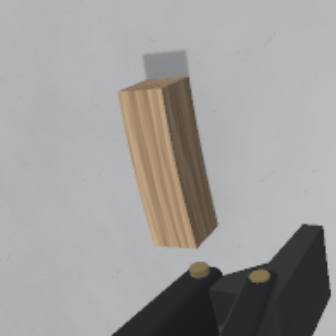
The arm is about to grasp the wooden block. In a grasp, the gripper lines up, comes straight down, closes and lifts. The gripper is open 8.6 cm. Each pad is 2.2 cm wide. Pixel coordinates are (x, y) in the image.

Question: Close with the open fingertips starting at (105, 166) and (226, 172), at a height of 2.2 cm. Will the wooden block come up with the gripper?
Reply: Yes
